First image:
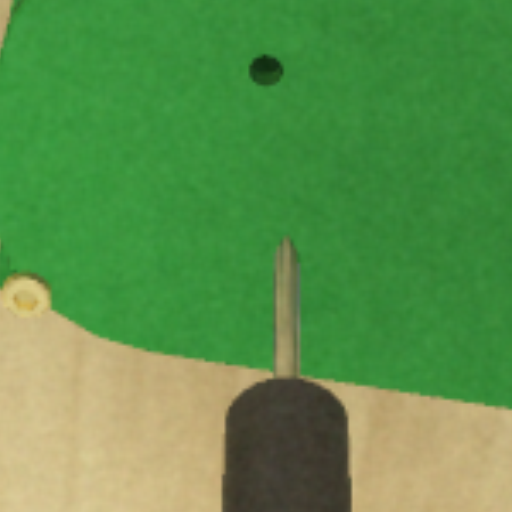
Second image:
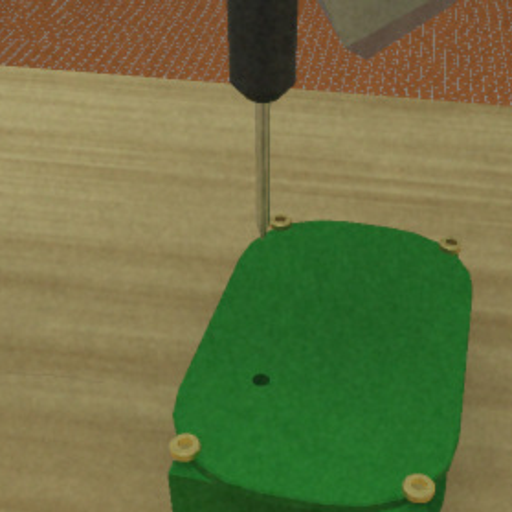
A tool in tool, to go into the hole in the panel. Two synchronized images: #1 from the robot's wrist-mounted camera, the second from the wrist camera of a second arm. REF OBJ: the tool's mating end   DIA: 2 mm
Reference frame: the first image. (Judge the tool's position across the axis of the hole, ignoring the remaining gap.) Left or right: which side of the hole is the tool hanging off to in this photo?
right
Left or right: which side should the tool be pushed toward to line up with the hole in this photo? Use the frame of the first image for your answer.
left
